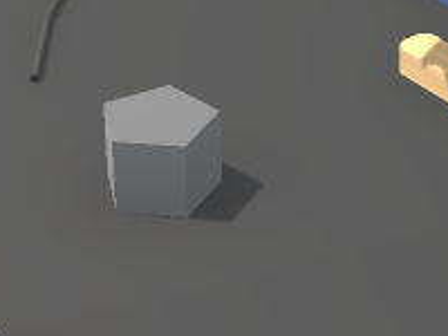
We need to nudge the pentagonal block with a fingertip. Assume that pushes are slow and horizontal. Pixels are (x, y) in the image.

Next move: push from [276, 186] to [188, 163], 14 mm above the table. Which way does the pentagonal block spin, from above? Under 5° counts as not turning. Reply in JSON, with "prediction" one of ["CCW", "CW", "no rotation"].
{"prediction": "no rotation"}

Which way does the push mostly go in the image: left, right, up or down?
left
